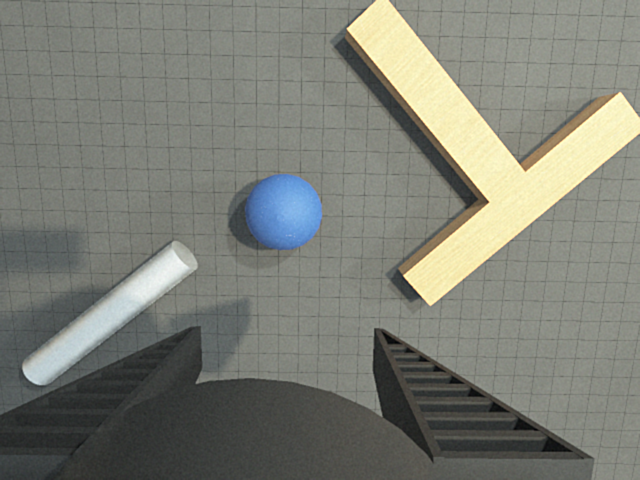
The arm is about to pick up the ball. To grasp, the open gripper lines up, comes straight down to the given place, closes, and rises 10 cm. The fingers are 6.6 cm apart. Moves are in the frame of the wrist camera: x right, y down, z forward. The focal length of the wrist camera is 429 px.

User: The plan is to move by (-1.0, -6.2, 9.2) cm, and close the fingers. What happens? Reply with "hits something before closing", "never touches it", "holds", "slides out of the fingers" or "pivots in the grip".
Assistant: holds

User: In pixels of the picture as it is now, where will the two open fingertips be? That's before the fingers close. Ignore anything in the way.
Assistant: (227, 205) and (337, 207)

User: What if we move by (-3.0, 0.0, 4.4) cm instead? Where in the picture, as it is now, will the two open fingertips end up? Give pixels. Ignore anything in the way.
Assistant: (164, 324) and (300, 326)

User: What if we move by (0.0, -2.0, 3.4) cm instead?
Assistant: (221, 285) and (364, 287)

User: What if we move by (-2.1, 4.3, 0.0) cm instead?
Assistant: (147, 458) and (318, 460)

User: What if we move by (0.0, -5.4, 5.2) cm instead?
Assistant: (230, 214) and (360, 215)
